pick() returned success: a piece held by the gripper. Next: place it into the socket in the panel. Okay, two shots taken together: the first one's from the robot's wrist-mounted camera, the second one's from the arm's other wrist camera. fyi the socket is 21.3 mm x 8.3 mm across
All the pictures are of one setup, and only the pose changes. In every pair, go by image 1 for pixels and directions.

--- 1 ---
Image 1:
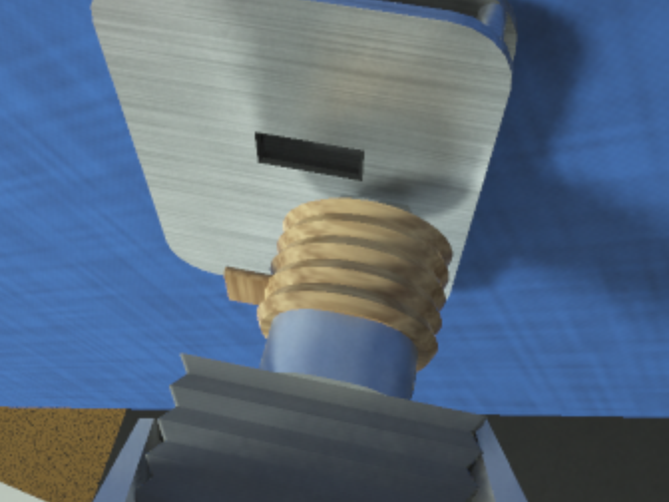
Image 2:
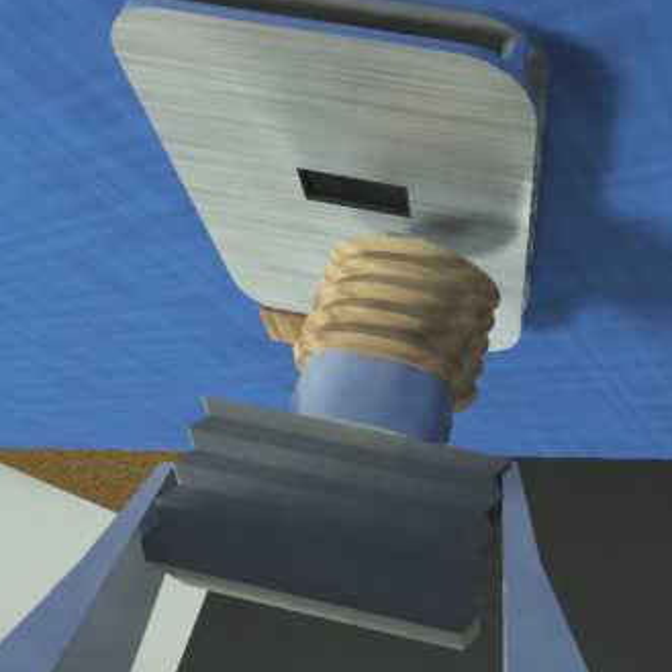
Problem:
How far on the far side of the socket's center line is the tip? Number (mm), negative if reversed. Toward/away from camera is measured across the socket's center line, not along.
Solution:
8
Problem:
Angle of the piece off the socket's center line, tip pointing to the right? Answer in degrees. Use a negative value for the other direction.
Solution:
0
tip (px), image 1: (374, 206)
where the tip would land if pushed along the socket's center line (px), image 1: (376, 197)
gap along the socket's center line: 3 mm

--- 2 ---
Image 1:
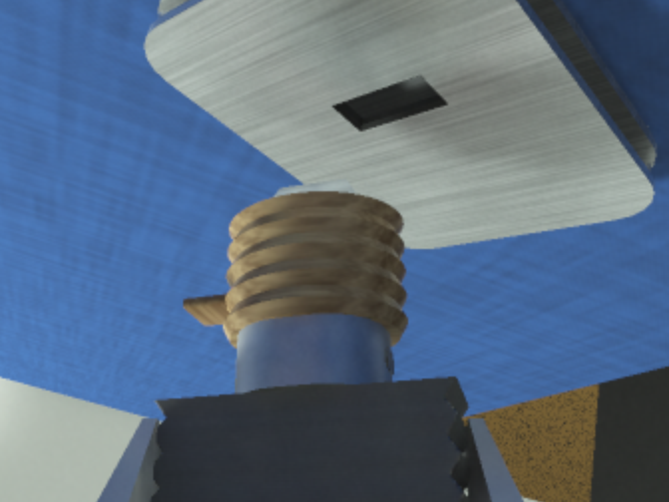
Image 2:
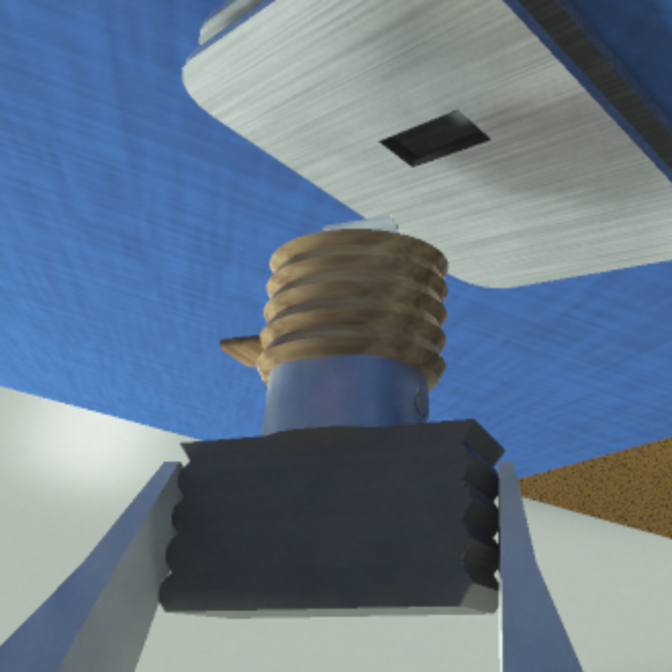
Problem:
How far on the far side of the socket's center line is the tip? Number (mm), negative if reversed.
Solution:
12
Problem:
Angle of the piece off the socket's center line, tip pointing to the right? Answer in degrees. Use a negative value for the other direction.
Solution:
-12
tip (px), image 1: (316, 189)
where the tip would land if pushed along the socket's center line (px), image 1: (332, 124)
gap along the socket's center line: 17 mm

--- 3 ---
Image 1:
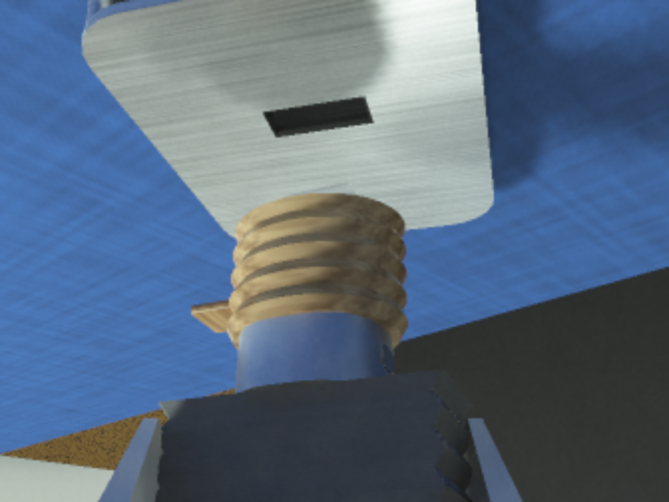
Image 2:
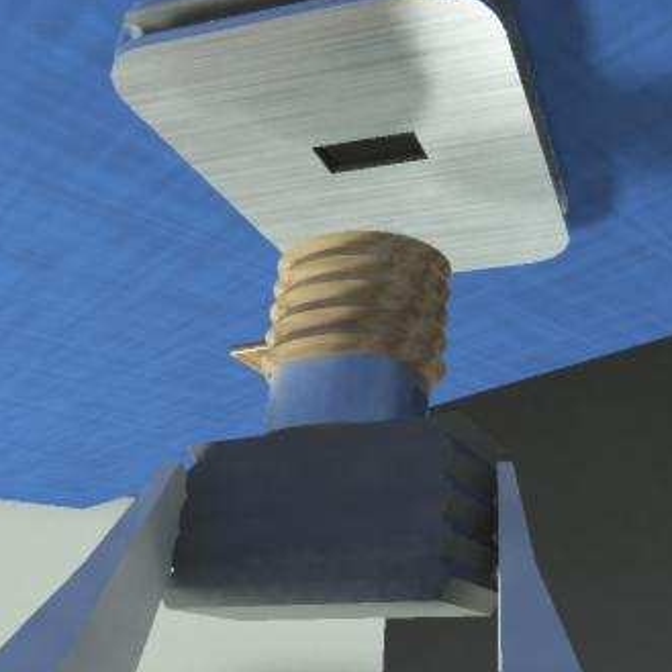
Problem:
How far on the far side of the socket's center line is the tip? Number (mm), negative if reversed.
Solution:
2
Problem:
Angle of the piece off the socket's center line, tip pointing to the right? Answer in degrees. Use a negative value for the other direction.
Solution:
2
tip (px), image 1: (320, 195)
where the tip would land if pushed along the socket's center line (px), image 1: (320, 123)
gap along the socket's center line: 19 mm

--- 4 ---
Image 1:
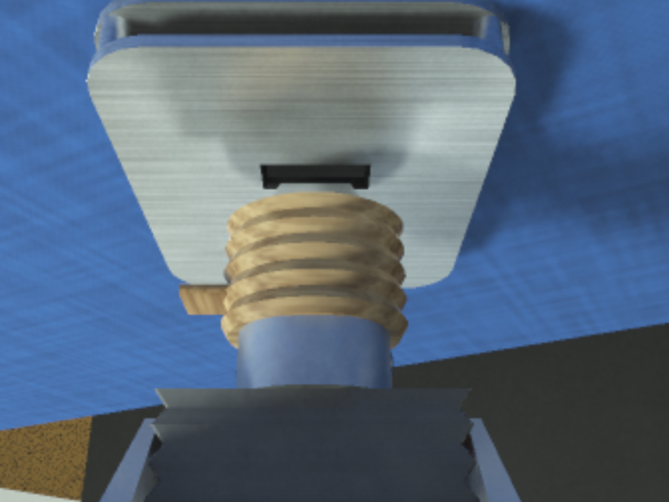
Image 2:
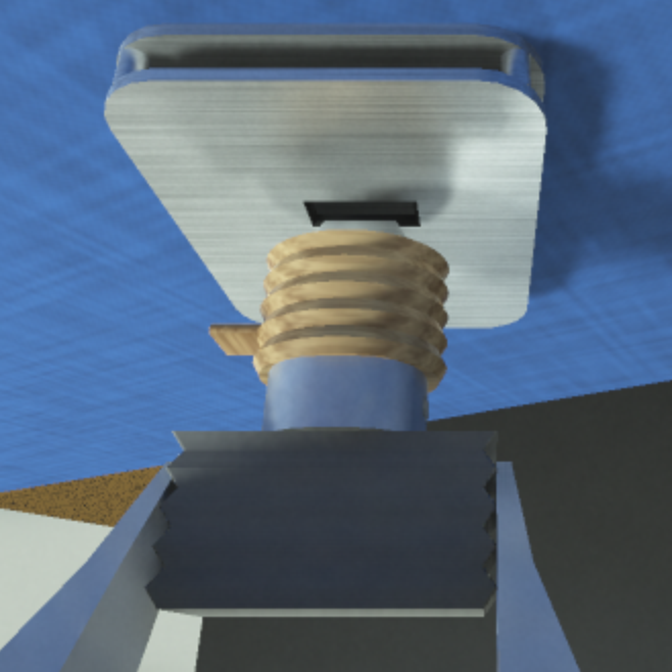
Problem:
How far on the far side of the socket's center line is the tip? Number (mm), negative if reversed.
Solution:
0
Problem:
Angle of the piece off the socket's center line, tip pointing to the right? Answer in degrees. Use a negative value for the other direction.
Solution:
0
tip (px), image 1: (315, 189)
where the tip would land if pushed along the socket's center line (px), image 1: (315, 177)
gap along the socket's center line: 3 mm

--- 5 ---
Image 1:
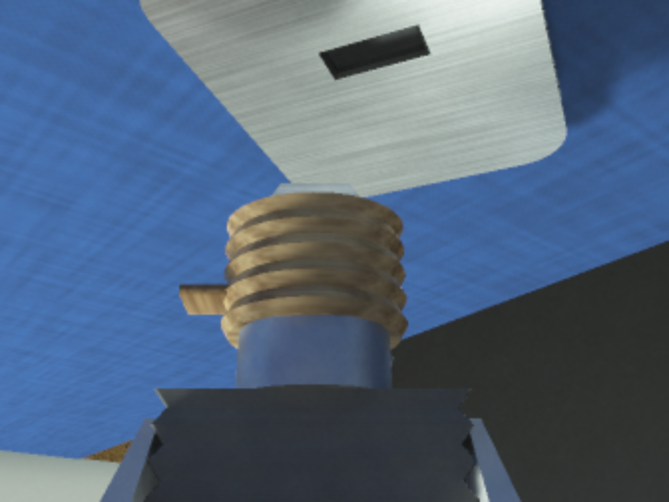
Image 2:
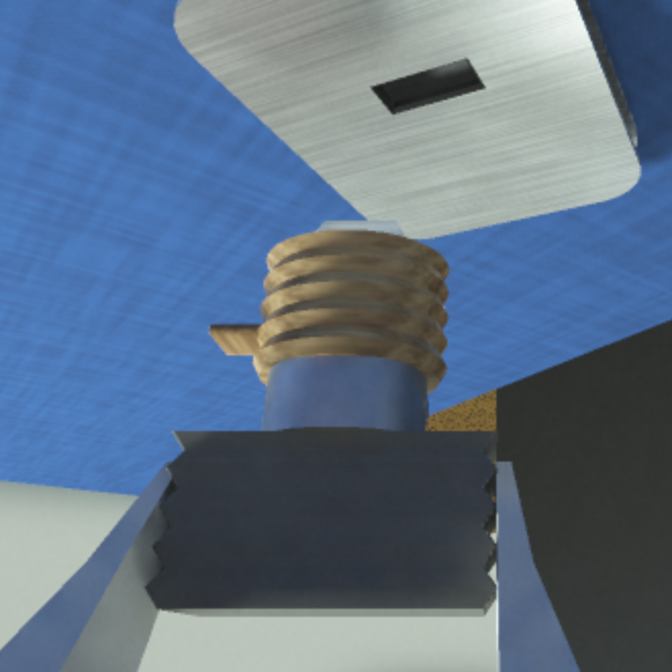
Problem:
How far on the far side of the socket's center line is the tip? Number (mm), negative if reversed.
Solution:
5
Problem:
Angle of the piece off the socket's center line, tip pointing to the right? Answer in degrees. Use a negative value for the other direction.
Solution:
0
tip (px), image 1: (315, 189)
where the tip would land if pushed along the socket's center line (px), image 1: (316, 71)
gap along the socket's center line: 31 mm
